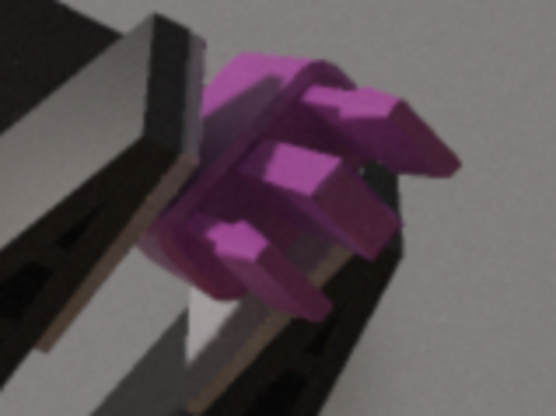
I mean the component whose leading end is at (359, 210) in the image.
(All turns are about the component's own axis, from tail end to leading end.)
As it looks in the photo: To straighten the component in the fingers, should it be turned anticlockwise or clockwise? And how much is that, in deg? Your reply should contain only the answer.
20° anticlockwise
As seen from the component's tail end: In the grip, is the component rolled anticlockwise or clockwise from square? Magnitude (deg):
20° anticlockwise
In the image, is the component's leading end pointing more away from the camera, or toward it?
Toward
